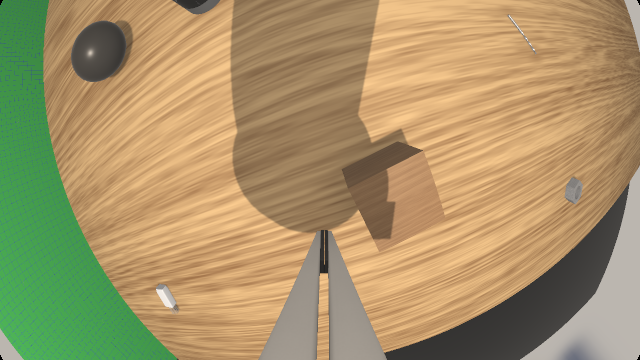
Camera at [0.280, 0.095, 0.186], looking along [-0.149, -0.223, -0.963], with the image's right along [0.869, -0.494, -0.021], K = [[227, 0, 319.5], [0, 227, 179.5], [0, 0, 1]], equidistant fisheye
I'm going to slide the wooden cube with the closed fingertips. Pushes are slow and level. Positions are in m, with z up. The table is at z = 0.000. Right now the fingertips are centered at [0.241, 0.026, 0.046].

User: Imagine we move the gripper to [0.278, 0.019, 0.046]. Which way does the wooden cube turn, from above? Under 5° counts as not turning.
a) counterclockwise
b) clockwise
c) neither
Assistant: a
